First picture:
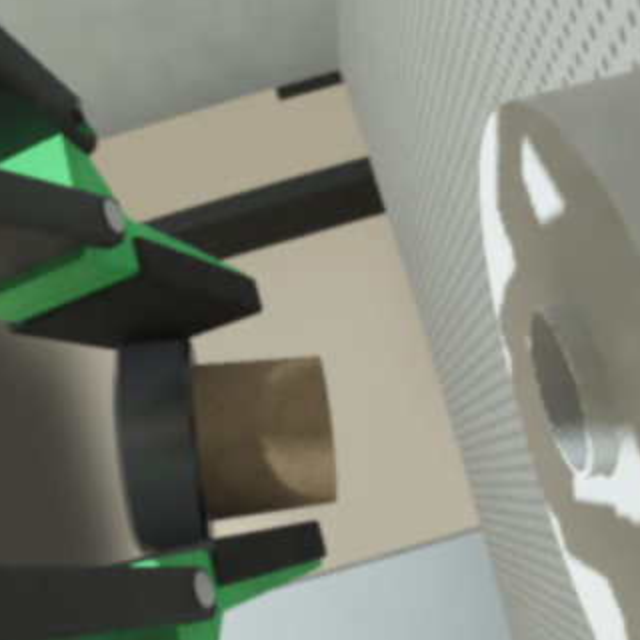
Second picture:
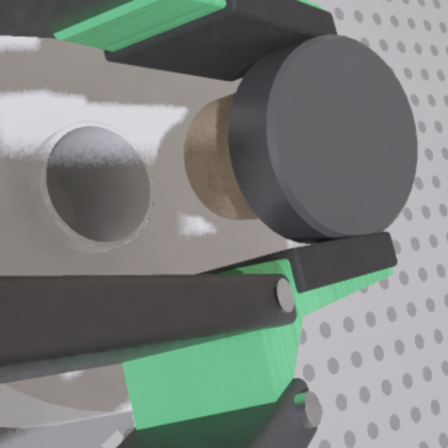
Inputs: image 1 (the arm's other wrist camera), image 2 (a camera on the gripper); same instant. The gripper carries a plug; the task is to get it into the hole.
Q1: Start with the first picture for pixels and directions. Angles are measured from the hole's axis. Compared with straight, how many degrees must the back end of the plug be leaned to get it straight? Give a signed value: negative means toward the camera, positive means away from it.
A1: +4°

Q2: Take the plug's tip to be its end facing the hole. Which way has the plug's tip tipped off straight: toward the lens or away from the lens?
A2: Away from the lens, by 4°.

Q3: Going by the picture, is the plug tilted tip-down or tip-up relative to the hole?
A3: tip-down

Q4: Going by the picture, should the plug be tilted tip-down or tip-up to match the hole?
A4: tip-up

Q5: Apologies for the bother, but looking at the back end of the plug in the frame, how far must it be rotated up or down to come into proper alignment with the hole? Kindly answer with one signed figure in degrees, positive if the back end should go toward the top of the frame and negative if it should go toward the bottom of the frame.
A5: -9°

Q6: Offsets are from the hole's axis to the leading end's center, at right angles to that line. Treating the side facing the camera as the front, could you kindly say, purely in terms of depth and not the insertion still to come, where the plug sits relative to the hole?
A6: Behind it

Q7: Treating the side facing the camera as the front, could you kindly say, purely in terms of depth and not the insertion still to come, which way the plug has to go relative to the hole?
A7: Toward the front

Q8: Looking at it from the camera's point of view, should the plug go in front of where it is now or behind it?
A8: front

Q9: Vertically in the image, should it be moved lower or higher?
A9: Lower

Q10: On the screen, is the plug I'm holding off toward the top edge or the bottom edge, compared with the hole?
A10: top
